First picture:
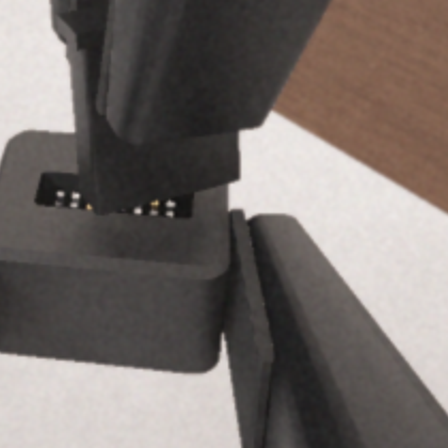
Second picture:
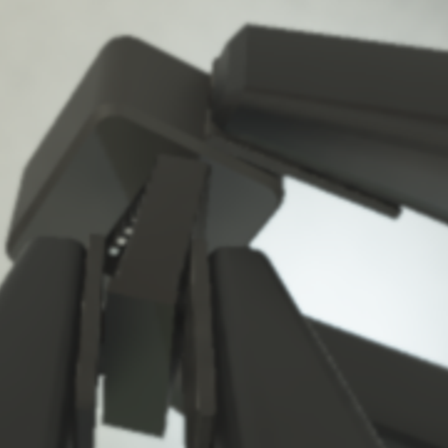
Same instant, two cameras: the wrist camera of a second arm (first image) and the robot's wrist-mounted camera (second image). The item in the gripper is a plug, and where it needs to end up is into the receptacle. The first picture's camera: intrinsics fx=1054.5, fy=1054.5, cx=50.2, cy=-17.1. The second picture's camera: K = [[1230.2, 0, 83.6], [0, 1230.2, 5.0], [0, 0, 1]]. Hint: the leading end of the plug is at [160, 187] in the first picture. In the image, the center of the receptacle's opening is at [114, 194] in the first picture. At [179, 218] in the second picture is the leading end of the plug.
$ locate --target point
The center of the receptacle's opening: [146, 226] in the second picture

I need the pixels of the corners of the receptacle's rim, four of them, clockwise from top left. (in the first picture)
[41, 170], [194, 183], [192, 219], [32, 205]

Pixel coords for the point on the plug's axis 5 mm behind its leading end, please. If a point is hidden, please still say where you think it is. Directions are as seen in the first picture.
[158, 150]

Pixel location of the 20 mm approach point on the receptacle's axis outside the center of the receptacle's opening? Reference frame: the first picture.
[118, 56]

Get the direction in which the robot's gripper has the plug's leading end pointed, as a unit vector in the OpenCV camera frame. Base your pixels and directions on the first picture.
[0.08, 0.94, 0.33]

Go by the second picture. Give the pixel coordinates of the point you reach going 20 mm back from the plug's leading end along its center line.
[143, 343]

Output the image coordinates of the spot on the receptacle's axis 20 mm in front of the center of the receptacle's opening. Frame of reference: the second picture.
[134, 348]

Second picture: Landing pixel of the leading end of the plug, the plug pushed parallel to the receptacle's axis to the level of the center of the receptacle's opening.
[180, 202]

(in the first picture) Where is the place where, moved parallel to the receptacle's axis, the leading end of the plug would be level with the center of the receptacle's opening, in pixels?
[159, 206]

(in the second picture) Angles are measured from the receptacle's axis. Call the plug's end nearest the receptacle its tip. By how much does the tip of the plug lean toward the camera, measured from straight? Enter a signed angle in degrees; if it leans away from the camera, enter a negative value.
2°

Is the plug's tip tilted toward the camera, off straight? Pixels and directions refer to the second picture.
Yes.

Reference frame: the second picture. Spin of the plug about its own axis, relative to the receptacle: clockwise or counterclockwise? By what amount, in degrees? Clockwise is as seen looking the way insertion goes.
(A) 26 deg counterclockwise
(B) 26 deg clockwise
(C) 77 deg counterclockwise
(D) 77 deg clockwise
A

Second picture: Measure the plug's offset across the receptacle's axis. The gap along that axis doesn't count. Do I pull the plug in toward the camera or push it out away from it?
Push it out away from the camera, 4.4 mm.

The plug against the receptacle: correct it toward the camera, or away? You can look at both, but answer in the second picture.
away

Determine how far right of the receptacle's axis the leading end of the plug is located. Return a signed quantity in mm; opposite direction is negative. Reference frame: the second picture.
+3.9

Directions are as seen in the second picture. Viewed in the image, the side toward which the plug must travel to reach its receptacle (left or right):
Left

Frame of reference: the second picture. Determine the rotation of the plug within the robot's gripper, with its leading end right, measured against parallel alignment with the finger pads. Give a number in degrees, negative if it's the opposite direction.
+12

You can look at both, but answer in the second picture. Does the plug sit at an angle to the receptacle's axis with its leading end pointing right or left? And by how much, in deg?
Right, 9 deg

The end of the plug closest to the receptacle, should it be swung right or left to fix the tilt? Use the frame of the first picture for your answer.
It should be swung left.

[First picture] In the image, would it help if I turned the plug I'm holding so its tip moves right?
No
